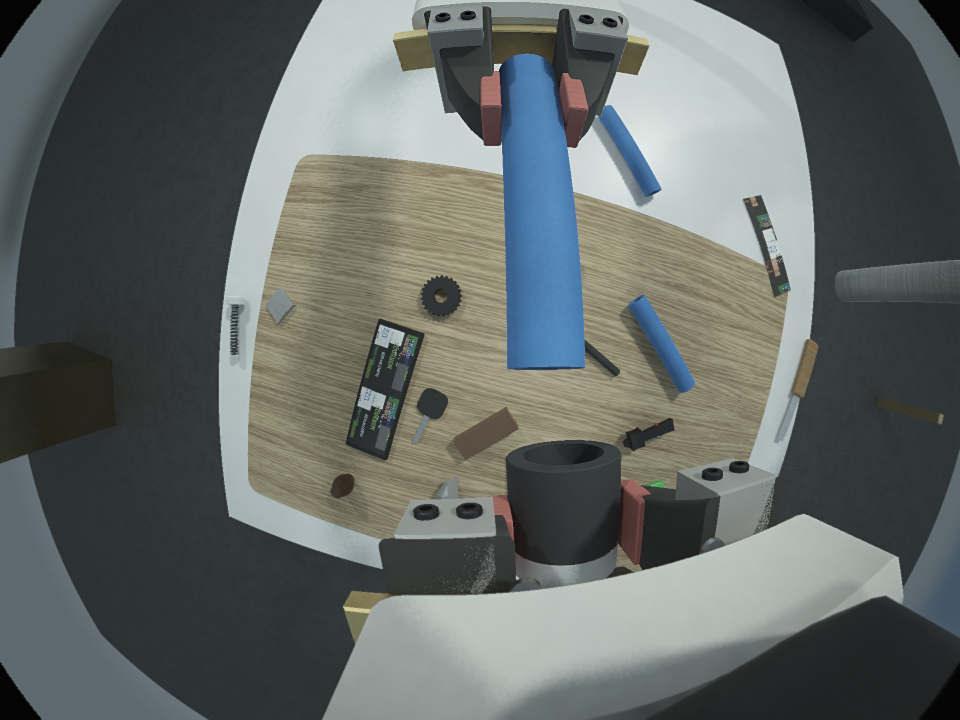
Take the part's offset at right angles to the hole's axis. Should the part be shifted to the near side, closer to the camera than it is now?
No

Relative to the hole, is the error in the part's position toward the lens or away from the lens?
Toward the lens

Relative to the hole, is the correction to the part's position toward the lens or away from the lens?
Away from the lens

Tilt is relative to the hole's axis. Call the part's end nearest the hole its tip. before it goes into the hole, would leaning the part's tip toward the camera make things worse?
yes

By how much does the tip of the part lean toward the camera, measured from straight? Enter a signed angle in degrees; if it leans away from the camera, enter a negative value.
3.9°

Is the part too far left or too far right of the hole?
left

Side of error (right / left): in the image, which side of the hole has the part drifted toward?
Left

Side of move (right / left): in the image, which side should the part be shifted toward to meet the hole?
Right

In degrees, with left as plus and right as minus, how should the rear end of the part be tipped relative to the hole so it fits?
+2.9°

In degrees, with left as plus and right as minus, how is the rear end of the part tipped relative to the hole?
-2.9°

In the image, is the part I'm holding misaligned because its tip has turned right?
No
